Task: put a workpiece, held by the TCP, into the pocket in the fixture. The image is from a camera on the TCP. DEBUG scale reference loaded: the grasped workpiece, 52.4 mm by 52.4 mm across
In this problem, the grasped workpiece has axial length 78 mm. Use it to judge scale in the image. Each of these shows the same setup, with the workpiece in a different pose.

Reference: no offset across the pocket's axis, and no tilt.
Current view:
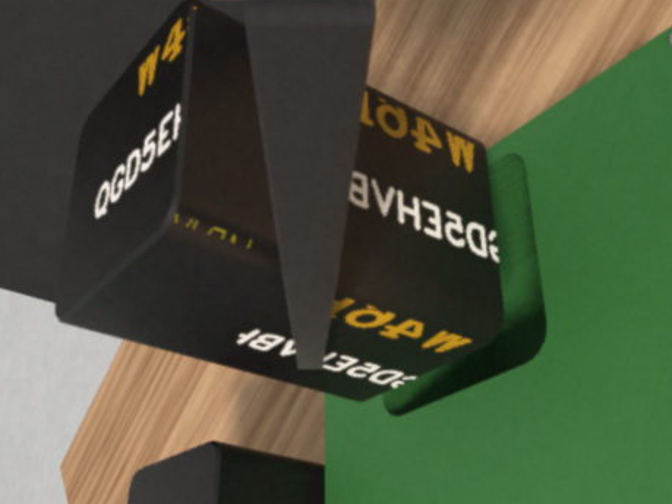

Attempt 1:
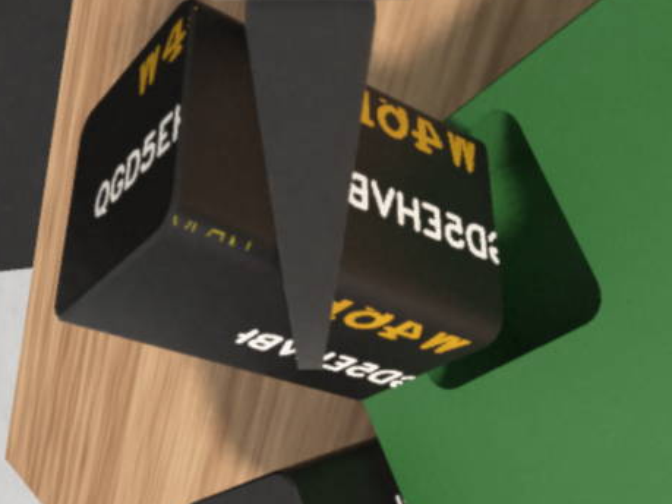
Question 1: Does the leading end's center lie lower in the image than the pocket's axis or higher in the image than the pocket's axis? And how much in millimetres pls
2.4 mm lower

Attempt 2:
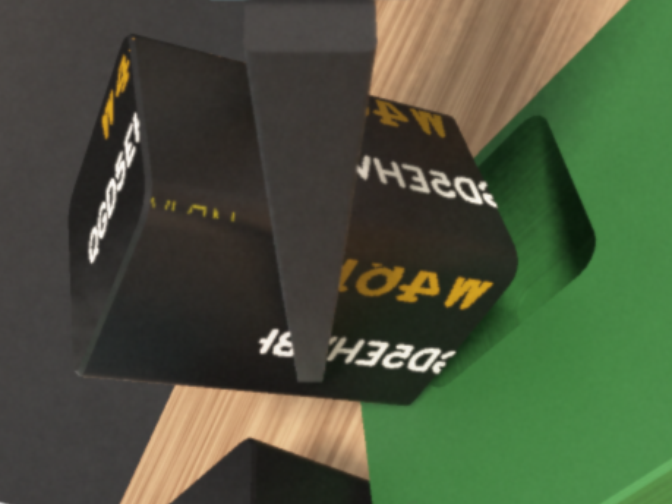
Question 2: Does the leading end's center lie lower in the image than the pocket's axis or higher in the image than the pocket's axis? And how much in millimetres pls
9.0 mm lower

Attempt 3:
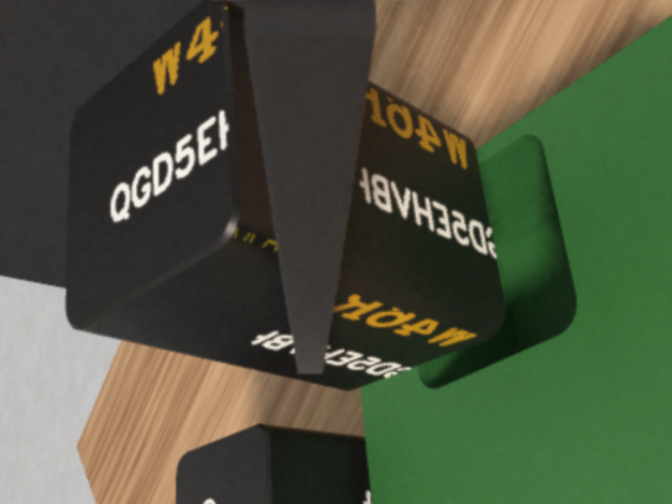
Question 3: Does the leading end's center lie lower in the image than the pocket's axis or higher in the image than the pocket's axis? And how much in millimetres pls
5.2 mm lower

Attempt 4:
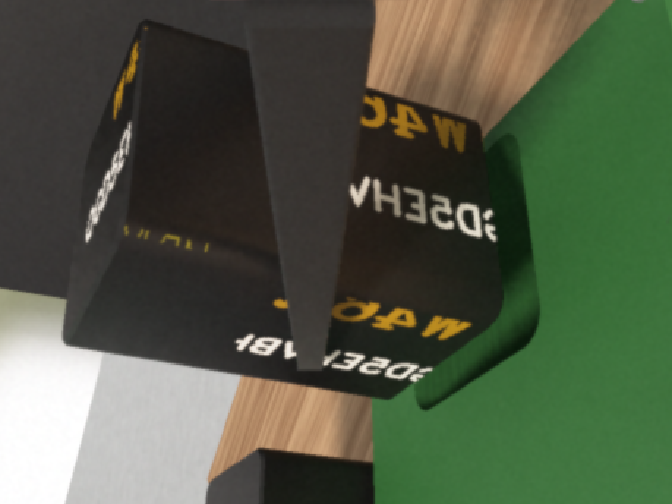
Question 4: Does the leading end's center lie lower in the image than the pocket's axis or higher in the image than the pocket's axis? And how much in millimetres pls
1.1 mm higher

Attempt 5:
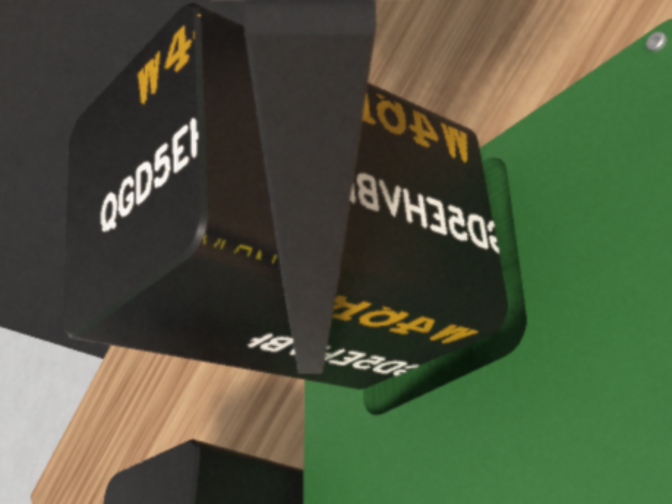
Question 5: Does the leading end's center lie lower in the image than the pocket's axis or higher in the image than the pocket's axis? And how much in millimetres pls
3.5 mm higher

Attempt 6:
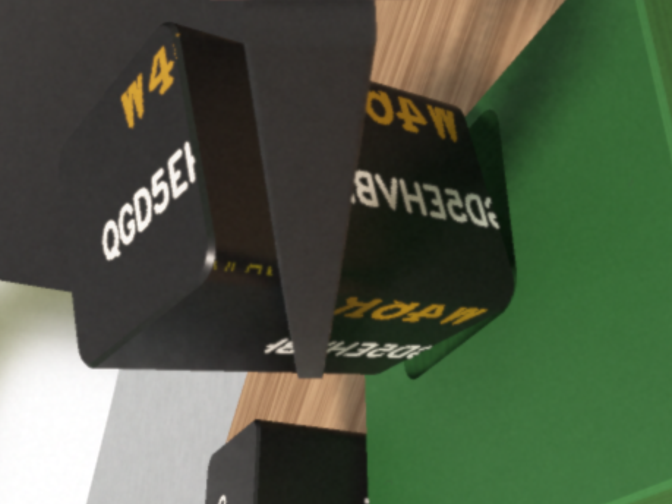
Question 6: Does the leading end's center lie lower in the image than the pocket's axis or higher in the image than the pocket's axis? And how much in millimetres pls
0.7 mm lower

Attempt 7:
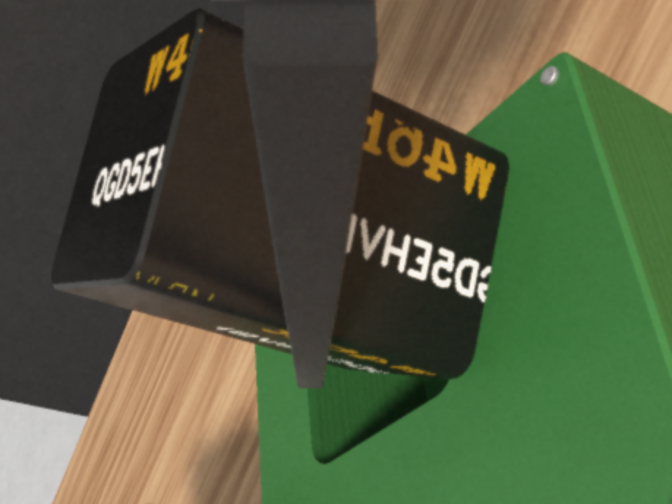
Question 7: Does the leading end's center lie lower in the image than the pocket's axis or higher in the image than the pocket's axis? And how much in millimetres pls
19.0 mm higher
